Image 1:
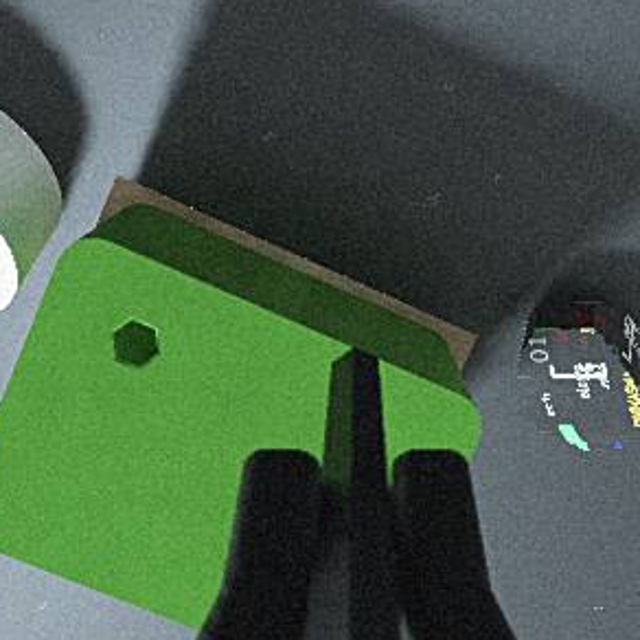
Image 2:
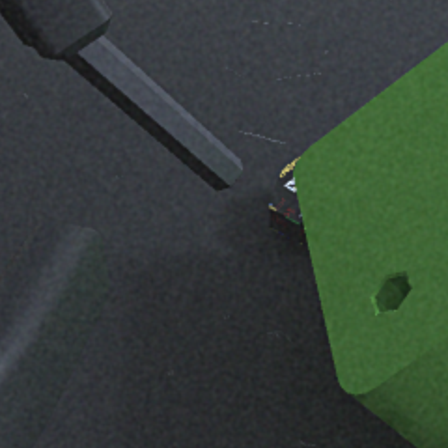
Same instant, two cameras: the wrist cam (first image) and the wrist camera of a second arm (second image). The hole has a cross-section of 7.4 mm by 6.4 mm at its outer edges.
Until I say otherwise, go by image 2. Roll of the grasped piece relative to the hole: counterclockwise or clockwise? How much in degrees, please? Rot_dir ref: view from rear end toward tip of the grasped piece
2° counterclockwise

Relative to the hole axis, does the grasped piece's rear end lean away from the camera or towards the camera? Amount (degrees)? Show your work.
Tip at (230, 177)
30 mm back along its center line: (107, 69)
If it were straight, that would be at (107, 66)
The difference has a component of 1.7 px towards the camera
At about 1.68 px/mm, that's 1.7 / 1.68 = 1.0 mm
Its rear end leans asin(1.0 / 30) = 2° that way, so its tip points away from the camera
=> 2° towards

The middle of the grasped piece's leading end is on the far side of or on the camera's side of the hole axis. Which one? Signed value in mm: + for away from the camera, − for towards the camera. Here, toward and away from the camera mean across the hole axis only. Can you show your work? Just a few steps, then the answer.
Image 2: tip at (230, 177), hole at (390, 292)
Image 1: tip at (356, 372), hole at (134, 344)
Let g be the gap along the axis, d the offset away from image 2's camera, and s the offset downward in image 2
s ≈ 3.9 mm
In image 2 it looks 35.2 mm out along the axis: 0.77 g + 0.64 d - 0.01 s = 35.2
In image 1 it looks 25.5 mm across the axis (right is positive): 0.86 d - 0.52 s = 25.5
Solving: g = 19.2 mm, d = 32.0 mm
=> 32.0
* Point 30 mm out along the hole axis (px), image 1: (86, 414)
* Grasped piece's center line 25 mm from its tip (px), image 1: (356, 442)
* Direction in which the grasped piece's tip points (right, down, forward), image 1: [0.00, -0.21, 0.98]
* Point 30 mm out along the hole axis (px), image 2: (271, 180)
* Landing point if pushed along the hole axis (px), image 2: (296, 237)
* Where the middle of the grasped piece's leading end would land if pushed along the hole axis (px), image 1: (352, 332)
